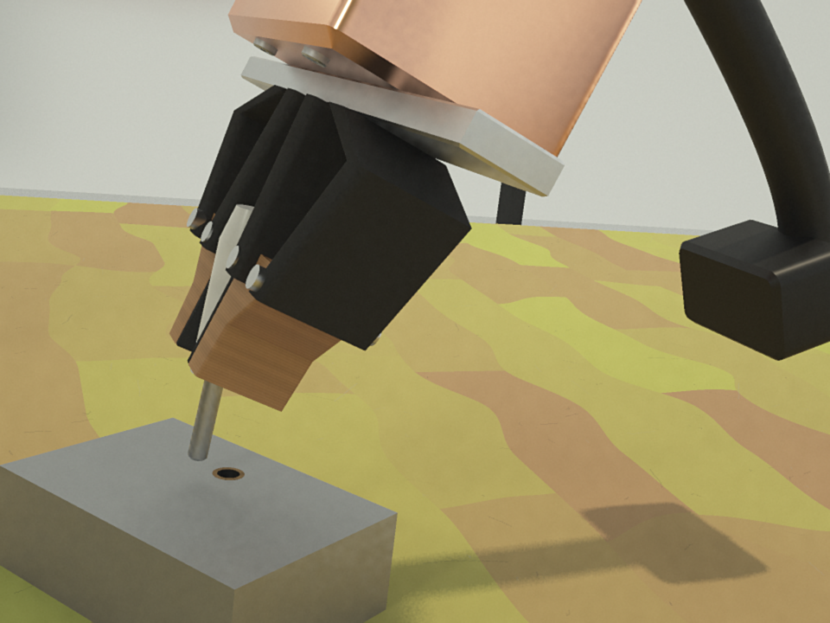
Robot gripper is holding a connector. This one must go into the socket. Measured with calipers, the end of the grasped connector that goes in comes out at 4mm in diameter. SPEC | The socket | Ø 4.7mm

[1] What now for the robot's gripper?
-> Tilt the connector's rear end 8° left, pivoting on its tip. Shift the connector 6.6 mm right and 1.7 mm away from the camera. Then guide it straight in.
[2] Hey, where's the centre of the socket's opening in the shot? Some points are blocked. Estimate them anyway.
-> (228, 473)
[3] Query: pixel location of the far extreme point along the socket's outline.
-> (228, 469)
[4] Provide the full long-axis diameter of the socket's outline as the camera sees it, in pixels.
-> 23
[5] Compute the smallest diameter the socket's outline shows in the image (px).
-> 9
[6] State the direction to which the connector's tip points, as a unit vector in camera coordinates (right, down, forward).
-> [-0.25, 0.95, 0.18]
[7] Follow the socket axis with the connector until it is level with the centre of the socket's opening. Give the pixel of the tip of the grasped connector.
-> (195, 475)
